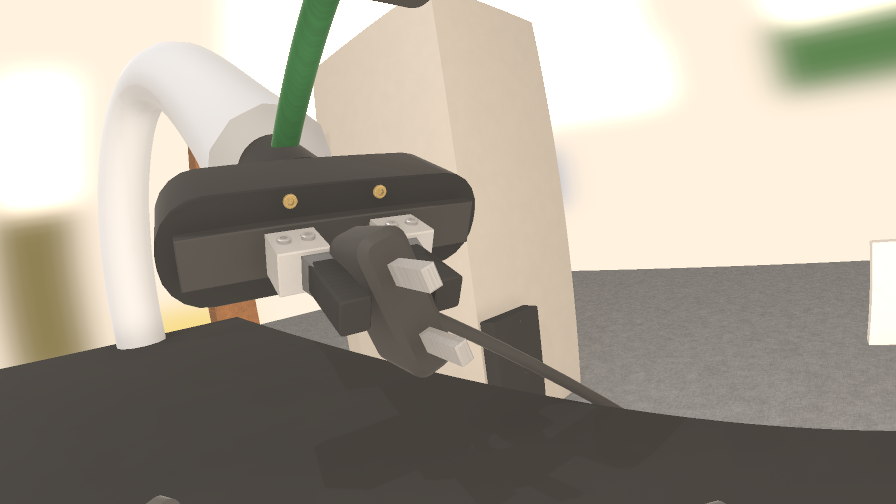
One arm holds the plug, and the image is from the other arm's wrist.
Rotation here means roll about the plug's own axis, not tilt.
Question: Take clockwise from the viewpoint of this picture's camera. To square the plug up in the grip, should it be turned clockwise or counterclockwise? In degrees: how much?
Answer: clockwise, 18.8 deg

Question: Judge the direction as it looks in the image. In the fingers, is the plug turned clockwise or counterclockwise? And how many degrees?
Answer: counterclockwise, 18.8 deg

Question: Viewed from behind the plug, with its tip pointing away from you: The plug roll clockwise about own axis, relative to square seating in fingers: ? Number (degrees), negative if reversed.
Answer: 18.8

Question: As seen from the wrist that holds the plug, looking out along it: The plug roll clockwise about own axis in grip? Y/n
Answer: yes
